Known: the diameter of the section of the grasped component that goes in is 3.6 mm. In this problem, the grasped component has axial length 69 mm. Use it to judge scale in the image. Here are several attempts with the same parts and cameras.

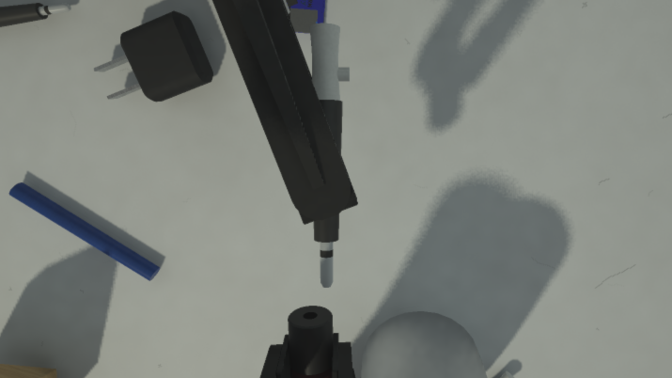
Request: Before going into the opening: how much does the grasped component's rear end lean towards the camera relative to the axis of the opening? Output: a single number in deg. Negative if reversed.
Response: -6
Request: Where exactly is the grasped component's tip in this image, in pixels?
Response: [326, 286]

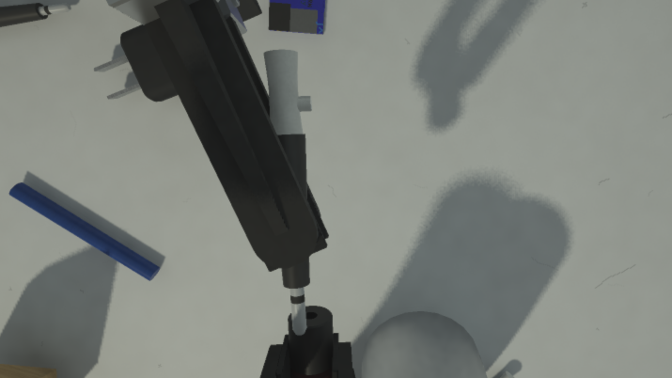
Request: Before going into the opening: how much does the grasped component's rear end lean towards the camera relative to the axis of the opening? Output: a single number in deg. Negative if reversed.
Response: -4
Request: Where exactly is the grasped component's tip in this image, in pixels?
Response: [300, 333]

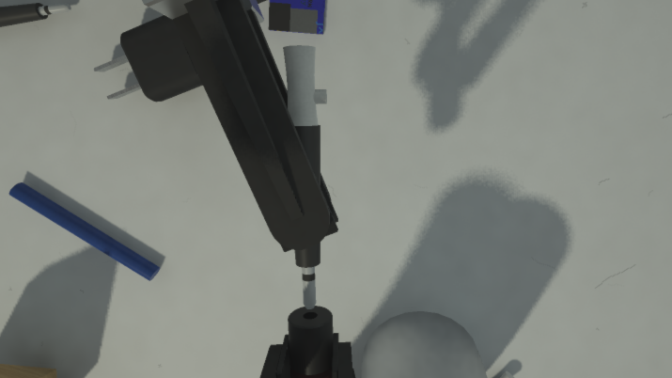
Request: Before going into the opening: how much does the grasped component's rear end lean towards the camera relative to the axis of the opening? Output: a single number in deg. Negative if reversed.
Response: 0
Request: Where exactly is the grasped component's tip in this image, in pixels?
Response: [309, 307]

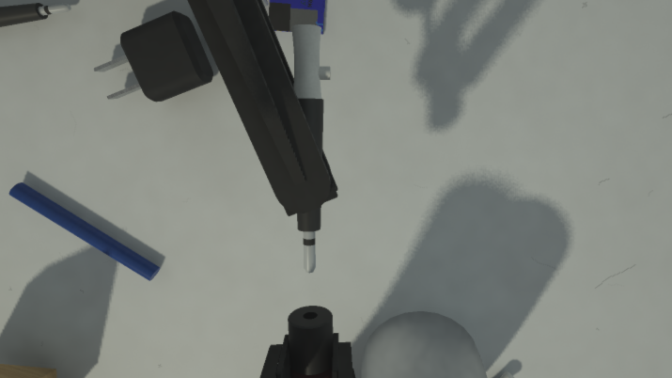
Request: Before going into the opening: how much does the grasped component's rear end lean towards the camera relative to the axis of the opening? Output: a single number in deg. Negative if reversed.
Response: -2
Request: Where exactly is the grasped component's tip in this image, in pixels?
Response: [309, 271]

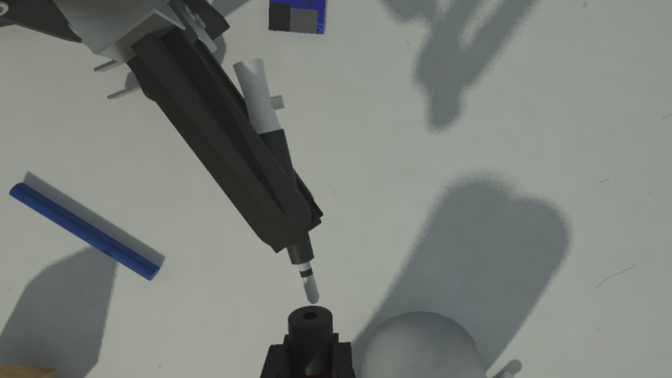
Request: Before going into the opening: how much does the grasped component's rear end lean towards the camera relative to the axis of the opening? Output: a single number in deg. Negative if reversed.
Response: -4
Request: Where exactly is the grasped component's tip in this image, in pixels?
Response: [314, 302]

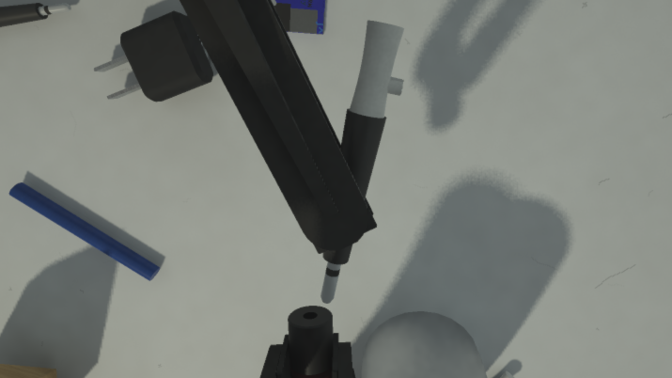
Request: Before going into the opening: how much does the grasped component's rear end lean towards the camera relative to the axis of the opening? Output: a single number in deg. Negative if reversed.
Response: 9
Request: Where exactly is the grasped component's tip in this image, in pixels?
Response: [326, 301]

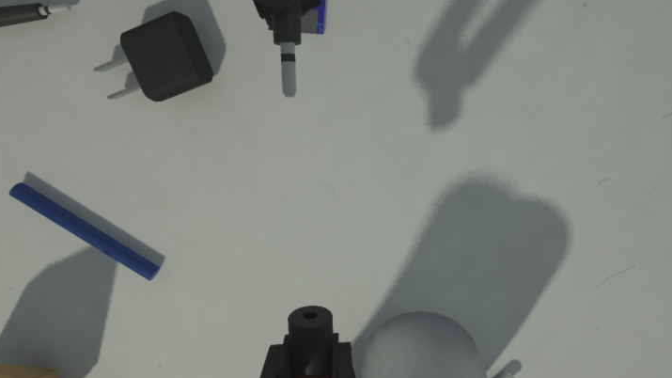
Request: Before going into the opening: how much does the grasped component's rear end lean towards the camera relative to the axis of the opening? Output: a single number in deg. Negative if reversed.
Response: -2
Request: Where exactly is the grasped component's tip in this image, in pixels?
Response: [289, 97]
